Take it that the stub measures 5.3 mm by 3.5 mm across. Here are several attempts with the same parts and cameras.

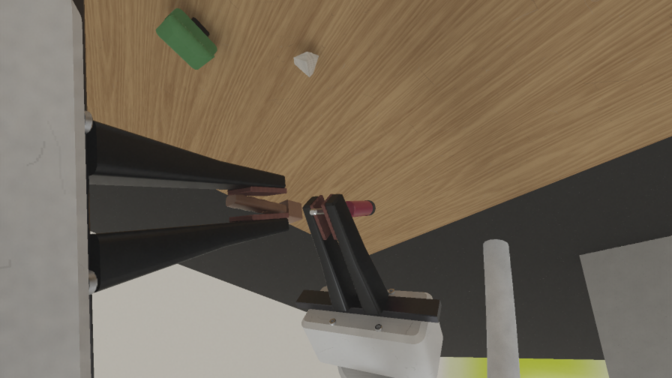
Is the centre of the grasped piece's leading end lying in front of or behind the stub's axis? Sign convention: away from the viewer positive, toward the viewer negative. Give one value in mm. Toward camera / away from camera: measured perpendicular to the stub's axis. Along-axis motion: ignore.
-3
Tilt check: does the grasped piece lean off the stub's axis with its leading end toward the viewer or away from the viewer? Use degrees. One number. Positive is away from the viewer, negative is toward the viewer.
-6
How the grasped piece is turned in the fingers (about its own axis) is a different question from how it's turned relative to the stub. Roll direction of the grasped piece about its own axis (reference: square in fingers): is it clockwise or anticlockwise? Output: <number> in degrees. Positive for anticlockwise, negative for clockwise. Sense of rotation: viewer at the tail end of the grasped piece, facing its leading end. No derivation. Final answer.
11
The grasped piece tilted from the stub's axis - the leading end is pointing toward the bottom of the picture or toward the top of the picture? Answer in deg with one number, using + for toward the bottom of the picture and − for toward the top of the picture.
12
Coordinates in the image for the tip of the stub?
(312, 211)

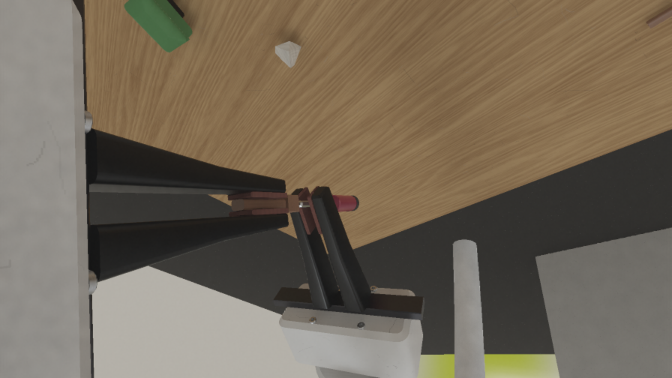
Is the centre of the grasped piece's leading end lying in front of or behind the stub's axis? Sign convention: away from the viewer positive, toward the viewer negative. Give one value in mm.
0
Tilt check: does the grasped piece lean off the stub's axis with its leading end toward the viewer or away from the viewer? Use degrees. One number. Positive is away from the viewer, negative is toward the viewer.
0
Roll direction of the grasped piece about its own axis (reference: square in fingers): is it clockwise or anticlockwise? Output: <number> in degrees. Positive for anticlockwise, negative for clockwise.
0
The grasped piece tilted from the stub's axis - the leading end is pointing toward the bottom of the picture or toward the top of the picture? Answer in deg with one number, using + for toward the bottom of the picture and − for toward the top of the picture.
0
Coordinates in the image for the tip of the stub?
(297, 204)

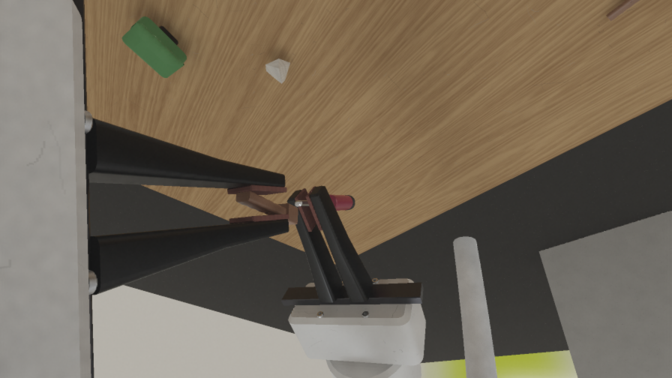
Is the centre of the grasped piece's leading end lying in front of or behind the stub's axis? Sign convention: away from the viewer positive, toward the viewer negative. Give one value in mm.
-8
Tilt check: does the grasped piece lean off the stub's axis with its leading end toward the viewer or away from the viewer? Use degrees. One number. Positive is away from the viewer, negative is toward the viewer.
5
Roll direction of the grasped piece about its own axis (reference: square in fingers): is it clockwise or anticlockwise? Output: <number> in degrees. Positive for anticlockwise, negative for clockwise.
-1
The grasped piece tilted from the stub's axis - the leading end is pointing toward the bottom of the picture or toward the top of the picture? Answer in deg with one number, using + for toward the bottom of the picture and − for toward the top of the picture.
15
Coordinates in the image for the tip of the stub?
(297, 203)

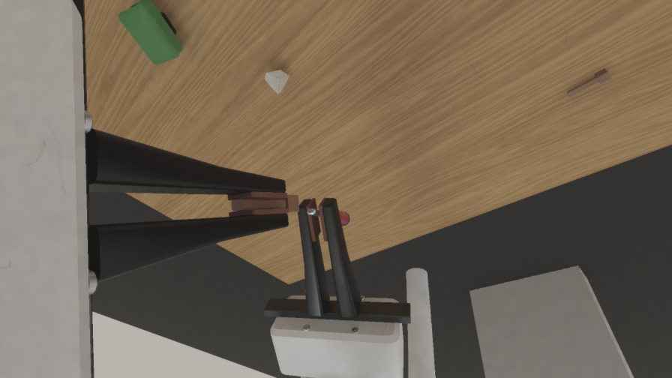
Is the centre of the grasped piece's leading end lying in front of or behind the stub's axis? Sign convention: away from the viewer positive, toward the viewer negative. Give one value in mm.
2
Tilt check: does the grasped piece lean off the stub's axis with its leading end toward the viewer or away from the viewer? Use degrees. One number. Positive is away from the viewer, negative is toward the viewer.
-9
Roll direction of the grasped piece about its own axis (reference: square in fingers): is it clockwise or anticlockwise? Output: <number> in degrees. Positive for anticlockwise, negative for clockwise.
0
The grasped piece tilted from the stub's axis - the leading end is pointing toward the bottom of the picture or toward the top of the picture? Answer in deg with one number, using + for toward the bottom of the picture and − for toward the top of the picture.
-9
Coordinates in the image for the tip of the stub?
(310, 211)

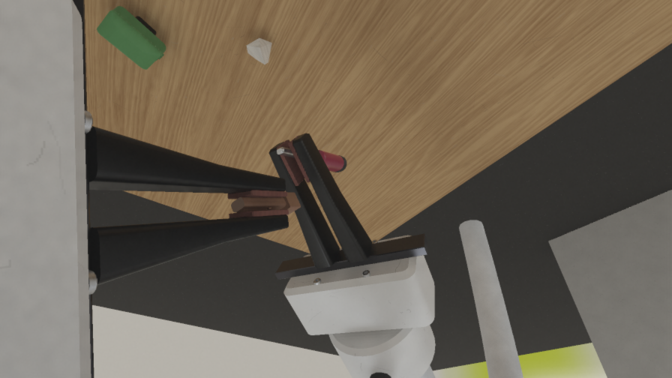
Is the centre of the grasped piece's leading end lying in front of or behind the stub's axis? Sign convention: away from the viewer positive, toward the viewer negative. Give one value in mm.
-11
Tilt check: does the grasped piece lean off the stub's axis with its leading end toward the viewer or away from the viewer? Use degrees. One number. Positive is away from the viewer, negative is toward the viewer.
0
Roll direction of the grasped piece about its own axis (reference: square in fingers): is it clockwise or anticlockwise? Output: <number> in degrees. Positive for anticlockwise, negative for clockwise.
22
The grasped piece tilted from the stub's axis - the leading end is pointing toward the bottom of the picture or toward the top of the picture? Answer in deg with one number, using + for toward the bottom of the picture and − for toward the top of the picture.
0
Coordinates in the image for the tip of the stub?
(279, 150)

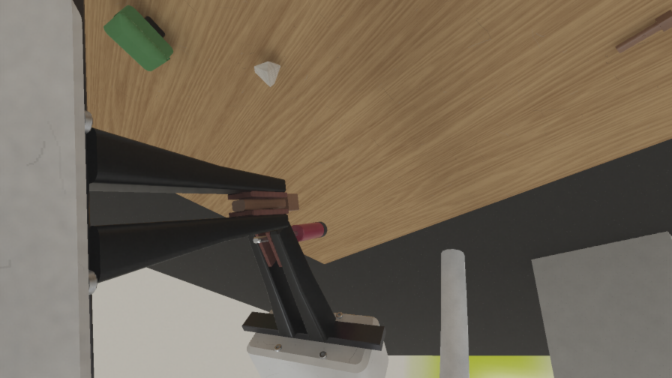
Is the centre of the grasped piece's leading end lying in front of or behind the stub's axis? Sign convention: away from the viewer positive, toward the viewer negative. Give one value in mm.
-25
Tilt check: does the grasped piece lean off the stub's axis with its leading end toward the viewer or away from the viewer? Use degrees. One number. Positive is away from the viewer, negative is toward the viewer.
1
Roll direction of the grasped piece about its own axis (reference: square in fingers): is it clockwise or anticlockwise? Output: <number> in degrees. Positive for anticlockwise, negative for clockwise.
1
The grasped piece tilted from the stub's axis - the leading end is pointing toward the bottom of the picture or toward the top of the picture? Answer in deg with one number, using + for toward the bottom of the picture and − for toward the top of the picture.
-2
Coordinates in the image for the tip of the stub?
(255, 240)
